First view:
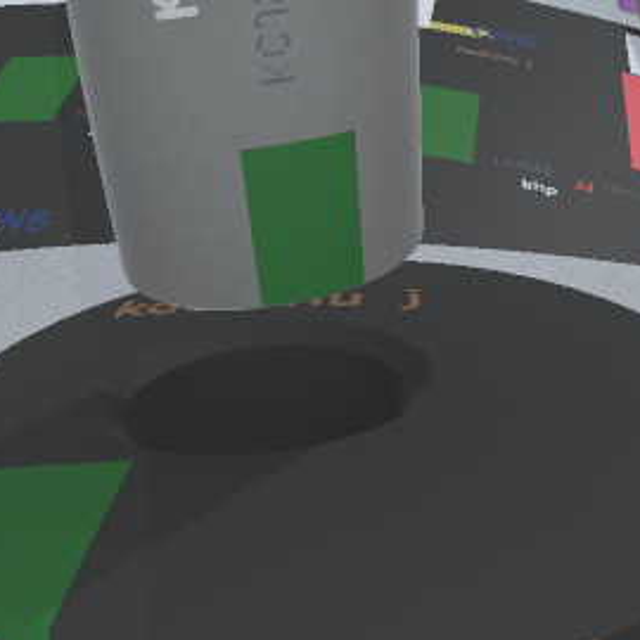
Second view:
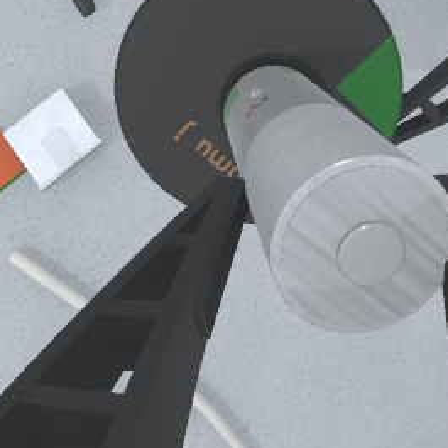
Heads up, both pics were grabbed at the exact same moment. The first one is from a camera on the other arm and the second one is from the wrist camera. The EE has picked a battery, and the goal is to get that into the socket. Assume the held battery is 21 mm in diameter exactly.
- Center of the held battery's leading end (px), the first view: (272, 241)
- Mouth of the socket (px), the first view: (262, 375)
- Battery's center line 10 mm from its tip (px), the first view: (255, 108)
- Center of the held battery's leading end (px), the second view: (272, 114)
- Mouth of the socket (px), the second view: (274, 107)
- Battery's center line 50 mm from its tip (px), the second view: (325, 190)
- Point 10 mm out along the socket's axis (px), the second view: (274, 121)
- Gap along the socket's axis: 11 mm
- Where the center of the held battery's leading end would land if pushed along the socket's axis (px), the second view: (273, 98)
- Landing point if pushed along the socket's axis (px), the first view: (281, 381)
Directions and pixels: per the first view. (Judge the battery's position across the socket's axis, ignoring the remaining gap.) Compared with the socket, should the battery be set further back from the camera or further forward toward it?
Further back
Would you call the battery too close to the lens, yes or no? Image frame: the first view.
Yes
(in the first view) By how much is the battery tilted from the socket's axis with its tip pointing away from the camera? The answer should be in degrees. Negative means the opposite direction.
10.3
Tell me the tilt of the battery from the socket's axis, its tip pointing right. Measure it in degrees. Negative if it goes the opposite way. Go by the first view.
3.4
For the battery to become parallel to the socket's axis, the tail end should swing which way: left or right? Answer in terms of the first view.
Right
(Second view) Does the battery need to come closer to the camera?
No.
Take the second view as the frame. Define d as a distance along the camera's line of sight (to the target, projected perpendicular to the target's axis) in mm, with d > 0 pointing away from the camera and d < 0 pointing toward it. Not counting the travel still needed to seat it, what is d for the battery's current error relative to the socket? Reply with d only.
-2
